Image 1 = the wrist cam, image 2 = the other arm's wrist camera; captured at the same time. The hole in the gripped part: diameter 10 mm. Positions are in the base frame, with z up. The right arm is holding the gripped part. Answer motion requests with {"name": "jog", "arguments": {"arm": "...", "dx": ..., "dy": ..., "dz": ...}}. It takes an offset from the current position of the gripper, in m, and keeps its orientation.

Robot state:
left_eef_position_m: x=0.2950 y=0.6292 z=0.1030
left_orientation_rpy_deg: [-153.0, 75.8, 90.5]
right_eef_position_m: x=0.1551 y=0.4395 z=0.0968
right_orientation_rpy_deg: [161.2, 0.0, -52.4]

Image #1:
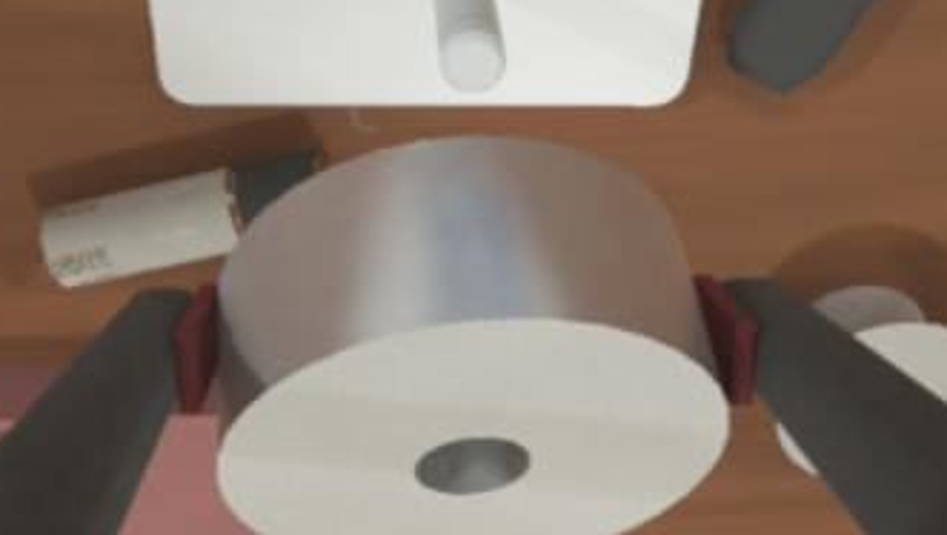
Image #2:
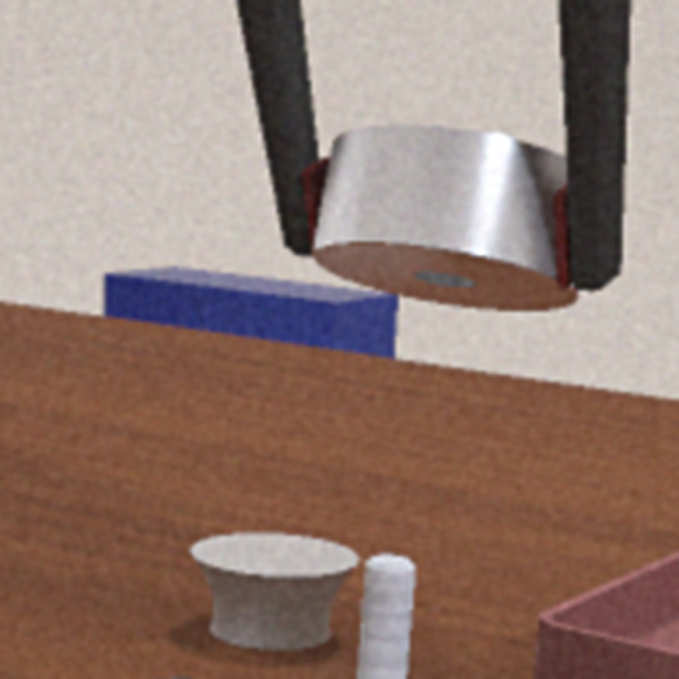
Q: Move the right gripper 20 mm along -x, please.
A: {"name": "jog", "arguments": {"arm": "right", "dx": -0.0200, "dy": 0.0000, "dz": 0.0000}}
